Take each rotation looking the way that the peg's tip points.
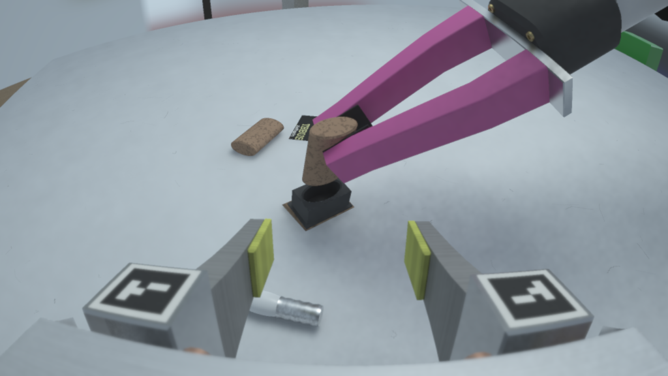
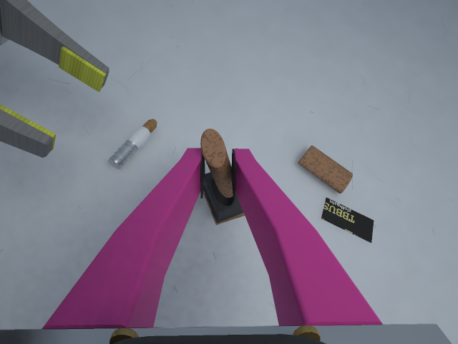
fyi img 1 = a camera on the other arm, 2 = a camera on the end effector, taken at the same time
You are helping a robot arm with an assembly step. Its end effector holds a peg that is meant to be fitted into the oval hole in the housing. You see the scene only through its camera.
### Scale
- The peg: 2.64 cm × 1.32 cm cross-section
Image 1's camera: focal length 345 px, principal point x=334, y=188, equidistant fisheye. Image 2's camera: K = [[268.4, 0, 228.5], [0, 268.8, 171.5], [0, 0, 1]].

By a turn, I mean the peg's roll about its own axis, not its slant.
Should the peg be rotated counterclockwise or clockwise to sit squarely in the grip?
Clockwise
